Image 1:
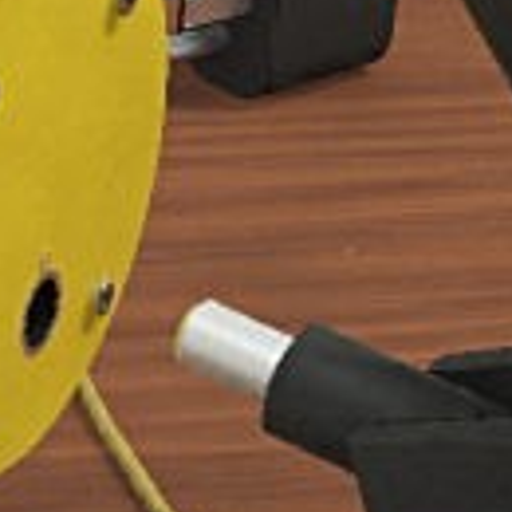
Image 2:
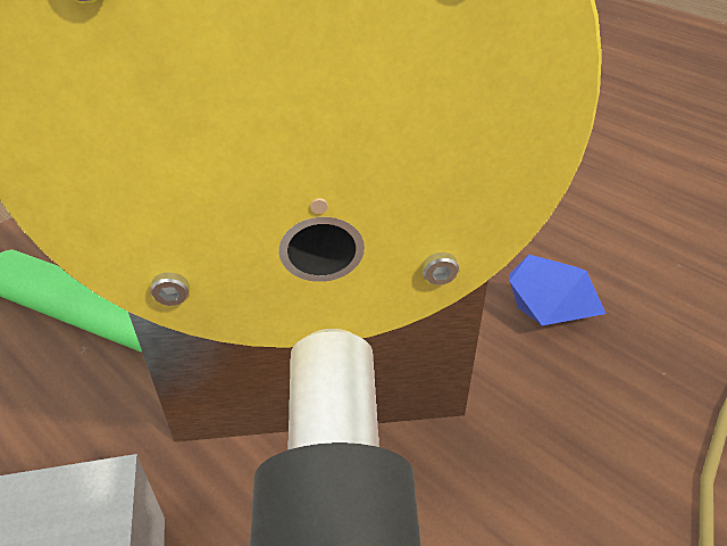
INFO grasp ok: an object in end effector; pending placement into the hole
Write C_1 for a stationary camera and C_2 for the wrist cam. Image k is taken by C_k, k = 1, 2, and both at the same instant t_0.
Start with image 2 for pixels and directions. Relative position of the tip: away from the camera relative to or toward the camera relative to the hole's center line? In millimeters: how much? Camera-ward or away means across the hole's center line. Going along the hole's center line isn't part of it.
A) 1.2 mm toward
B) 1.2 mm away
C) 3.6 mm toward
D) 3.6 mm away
C

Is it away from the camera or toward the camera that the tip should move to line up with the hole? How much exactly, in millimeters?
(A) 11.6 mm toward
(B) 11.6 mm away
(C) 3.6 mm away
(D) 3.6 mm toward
C

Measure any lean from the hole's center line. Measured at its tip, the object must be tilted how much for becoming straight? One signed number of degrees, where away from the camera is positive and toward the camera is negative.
+7°
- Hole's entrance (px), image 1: (41, 313)
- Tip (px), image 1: (187, 329)
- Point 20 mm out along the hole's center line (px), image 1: (194, 360)
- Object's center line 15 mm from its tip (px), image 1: (299, 381)
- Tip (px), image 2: (331, 345)
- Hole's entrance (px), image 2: (321, 250)
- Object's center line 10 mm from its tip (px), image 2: (333, 436)
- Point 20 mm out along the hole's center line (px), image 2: (333, 376)
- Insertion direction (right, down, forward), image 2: [-0.10, -0.68, 0.73]
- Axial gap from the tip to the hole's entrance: 18.8 mm
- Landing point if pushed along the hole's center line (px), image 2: (320, 228)
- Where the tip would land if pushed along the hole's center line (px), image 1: (43, 285)

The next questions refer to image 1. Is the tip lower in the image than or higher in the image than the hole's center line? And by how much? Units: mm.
3.1 mm higher
